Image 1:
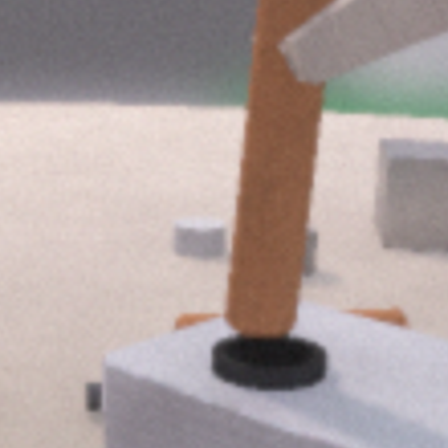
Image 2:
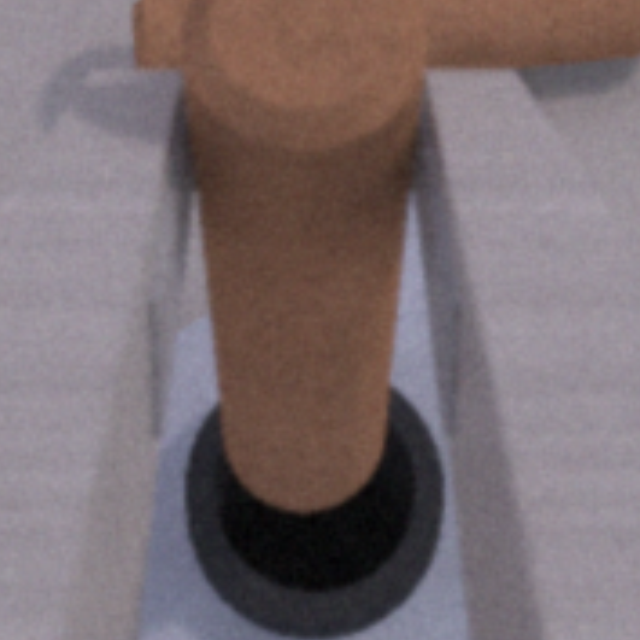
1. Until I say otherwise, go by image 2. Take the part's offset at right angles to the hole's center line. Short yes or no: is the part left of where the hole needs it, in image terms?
Yes

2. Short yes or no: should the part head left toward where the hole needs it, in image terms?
No

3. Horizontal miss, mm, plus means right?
-1 mm

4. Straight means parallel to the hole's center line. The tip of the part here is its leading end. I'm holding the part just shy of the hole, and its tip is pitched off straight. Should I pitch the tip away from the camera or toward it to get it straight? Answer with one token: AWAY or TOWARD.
TOWARD

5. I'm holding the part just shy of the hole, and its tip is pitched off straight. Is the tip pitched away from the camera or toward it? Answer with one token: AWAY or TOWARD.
AWAY

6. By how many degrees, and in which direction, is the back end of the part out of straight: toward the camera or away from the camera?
3.8°, toward the camera

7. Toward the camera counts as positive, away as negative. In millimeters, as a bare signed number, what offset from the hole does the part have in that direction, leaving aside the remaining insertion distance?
-3

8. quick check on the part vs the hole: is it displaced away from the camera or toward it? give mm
away from the camera, 3 mm

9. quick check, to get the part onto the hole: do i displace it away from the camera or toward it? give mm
toward the camera, 3 mm
